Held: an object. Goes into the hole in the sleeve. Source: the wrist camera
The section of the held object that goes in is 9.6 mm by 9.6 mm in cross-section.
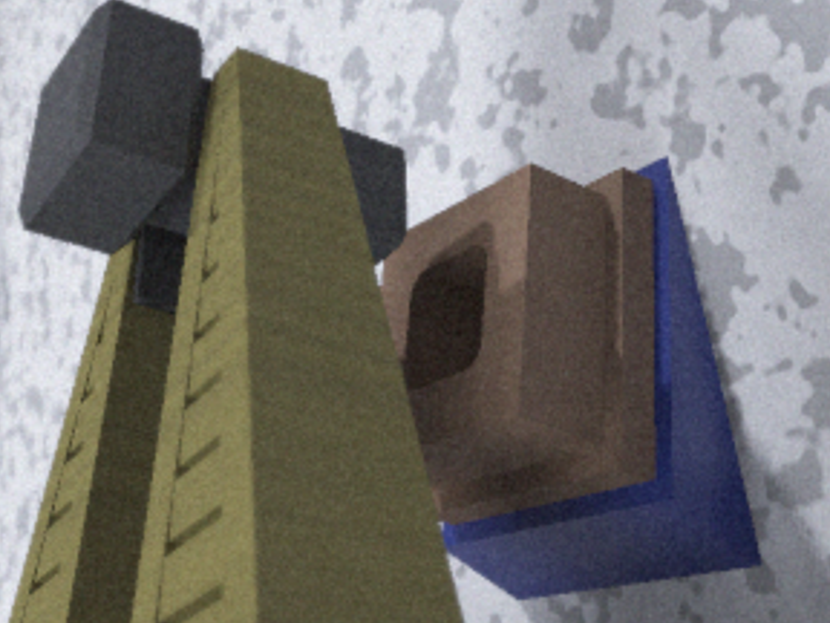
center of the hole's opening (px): (444, 317)
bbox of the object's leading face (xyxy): [345, 141, 408, 292]
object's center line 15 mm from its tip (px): (214, 162)
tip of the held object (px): (375, 216)
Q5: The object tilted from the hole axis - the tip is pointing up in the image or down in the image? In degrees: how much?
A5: 3° up
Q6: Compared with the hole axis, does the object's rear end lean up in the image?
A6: no
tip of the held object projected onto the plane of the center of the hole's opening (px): (451, 247)
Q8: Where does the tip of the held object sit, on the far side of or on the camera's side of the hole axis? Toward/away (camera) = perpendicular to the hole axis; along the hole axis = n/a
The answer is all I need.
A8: far side
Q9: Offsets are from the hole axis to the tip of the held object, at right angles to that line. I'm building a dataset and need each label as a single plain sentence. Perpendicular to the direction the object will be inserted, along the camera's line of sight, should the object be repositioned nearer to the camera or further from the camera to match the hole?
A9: It should be repositioned nearer to the camera.
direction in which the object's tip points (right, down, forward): [0.87, 0.33, 0.37]
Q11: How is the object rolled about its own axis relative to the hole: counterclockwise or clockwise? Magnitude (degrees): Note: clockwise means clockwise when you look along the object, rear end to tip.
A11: 9° counterclockwise
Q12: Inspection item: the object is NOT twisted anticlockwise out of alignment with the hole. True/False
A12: False
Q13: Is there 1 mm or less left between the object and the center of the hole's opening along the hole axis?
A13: no
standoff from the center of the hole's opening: 8 mm
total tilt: 3°
